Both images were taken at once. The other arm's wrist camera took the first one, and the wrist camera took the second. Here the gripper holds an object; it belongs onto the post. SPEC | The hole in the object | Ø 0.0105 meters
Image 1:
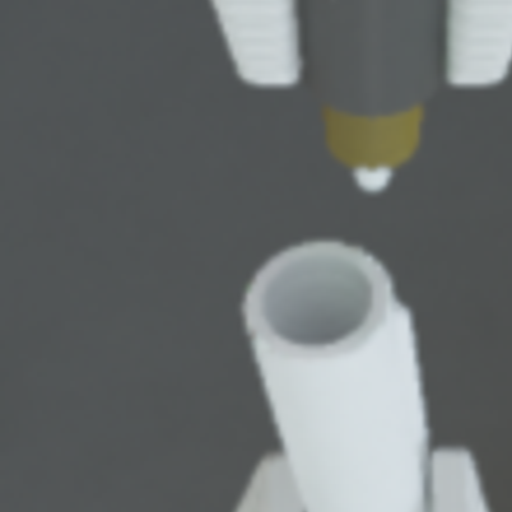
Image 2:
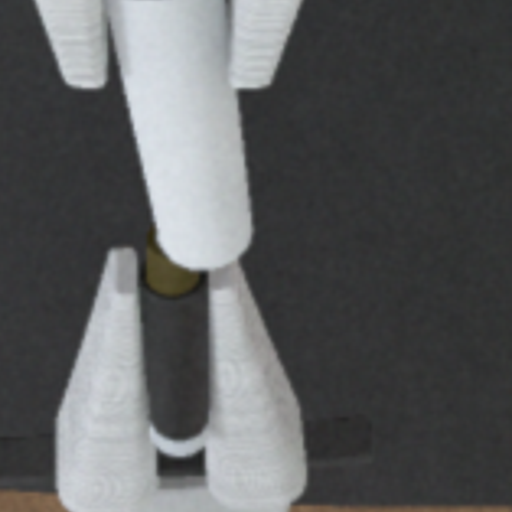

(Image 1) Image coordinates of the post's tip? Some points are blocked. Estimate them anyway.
(372, 176)
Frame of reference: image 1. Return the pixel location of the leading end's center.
(317, 299)
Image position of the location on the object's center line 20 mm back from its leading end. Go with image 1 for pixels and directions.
(342, 408)
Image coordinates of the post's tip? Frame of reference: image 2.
(169, 212)
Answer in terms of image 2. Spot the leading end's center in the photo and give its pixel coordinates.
(206, 232)
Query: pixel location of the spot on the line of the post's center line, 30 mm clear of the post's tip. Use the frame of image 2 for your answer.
(163, 69)
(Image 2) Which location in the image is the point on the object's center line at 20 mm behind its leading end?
(190, 143)
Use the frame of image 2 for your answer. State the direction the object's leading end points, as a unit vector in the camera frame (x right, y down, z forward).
[0.12, 0.61, 0.78]
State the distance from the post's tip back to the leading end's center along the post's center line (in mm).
6.0
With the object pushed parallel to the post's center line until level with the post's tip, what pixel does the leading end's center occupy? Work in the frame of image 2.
(206, 258)
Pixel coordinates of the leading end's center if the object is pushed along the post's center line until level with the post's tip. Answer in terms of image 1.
(315, 263)
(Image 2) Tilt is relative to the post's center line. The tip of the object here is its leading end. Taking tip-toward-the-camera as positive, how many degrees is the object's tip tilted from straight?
-3 degrees
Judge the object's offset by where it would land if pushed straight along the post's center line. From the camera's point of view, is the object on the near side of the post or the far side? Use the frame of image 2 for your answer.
The near side.
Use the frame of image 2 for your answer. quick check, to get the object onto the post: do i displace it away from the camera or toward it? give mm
away from the camera, 9.5 mm
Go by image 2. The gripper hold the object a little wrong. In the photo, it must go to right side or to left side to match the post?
Left side
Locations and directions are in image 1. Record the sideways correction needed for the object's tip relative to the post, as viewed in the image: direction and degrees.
Right, 6°
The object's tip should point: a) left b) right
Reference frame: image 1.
b
